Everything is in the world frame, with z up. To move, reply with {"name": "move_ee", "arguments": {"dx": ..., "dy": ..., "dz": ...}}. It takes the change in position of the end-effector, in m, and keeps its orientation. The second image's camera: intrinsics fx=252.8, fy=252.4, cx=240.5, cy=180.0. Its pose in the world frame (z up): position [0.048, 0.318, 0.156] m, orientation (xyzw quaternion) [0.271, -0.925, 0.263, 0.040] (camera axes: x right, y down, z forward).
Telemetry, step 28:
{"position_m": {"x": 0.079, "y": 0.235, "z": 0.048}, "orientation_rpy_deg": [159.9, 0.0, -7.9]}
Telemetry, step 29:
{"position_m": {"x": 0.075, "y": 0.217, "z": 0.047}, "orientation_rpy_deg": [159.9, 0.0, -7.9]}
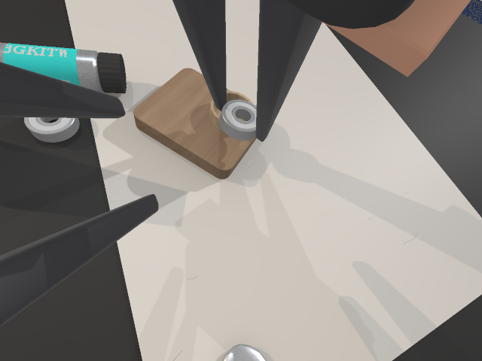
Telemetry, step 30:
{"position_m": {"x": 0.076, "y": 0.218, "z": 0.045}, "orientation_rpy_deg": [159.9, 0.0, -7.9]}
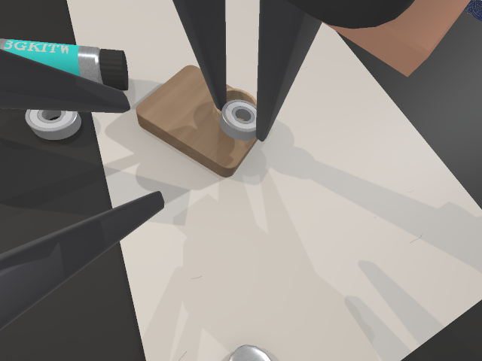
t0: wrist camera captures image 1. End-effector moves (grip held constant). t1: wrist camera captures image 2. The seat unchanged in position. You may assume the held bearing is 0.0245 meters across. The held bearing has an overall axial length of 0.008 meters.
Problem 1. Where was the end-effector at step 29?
{"x": 0.075, "y": 0.217, "z": 0.047}
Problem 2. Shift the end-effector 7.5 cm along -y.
{"name": "move_ee", "arguments": {"dx": 0.000, "dy": -0.075, "dz": 0.000}}
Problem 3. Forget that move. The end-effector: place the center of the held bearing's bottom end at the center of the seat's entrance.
{"name": "move_ee", "arguments": {"dx": 0.010, "dy": -0.014, "dz": -0.002}}
